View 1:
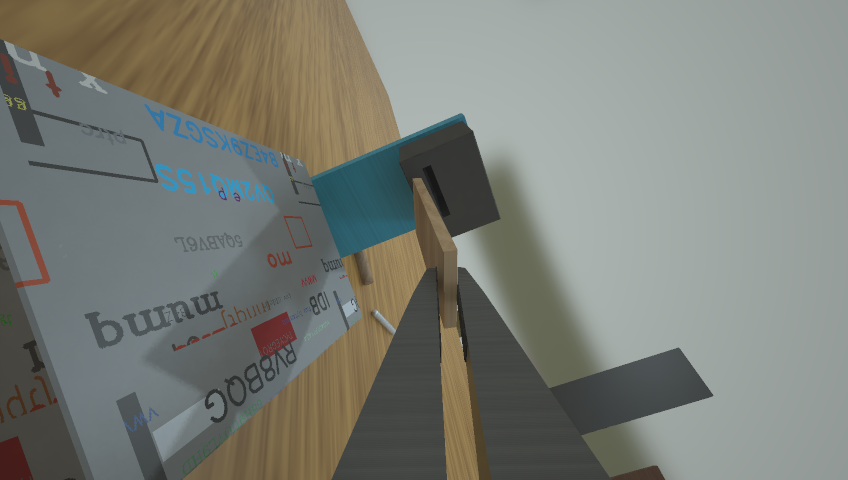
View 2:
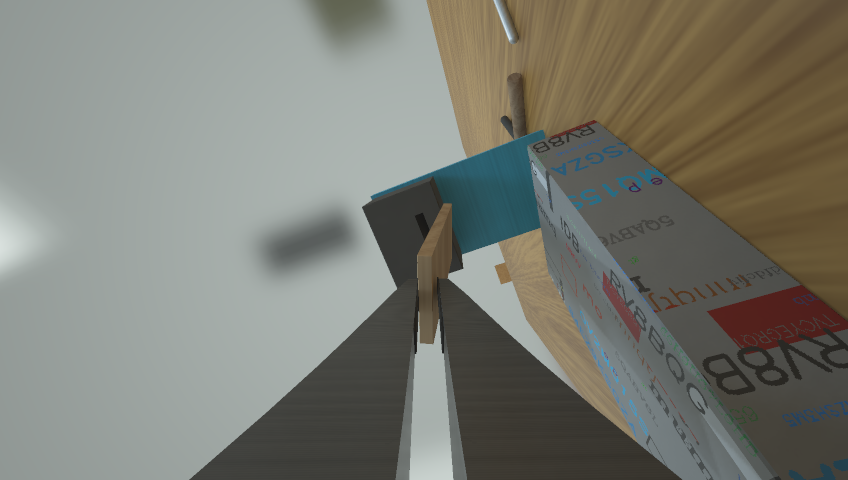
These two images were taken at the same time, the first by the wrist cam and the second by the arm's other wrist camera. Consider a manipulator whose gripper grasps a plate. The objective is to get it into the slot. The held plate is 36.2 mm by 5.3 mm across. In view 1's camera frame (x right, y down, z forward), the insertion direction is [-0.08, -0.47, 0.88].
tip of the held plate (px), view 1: [418, 205]
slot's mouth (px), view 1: [437, 192]
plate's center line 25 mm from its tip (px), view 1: [423, 221]
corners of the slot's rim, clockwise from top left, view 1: [422, 168], [430, 164], [450, 214], [442, 217]
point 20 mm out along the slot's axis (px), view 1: [440, 204]
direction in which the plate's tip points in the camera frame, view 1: [-0.16, -0.44, 0.89]
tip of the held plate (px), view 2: [447, 231]
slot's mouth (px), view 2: [428, 239]
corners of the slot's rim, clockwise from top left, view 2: [414, 215], [422, 212], [442, 262], [434, 265]
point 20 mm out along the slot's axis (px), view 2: [426, 248]
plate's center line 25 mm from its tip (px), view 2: [444, 243]
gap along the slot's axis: 3.9 mm
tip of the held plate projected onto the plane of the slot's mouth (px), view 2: [447, 229]
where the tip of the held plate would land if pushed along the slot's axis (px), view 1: [417, 203]
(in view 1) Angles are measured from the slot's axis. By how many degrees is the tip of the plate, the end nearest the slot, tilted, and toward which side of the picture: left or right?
5° to the left
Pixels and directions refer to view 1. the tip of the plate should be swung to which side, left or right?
right
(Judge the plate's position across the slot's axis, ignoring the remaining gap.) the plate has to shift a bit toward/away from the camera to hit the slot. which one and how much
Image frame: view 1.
toward, 4.5 mm
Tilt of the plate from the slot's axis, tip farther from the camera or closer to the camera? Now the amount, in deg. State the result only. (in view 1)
1° farther
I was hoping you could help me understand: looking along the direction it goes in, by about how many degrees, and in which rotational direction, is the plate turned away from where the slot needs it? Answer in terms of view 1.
20° clockwise
